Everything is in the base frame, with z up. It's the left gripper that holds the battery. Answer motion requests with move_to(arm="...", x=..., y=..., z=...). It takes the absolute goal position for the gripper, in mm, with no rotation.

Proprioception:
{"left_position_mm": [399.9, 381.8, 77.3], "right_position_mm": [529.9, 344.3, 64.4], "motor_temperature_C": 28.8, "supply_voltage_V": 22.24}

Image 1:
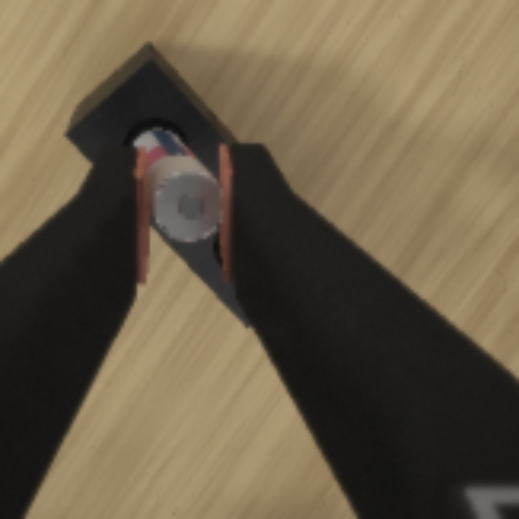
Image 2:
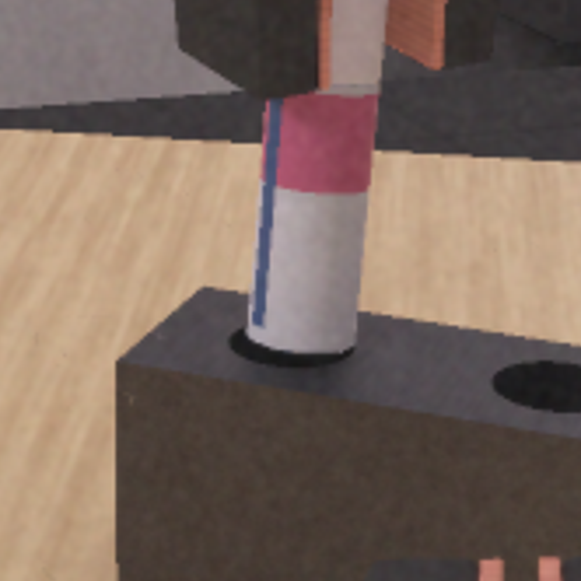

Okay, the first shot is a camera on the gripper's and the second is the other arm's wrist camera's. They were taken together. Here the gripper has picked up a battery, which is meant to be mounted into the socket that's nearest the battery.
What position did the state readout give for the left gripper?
[399.9, 381.8, 77.3]
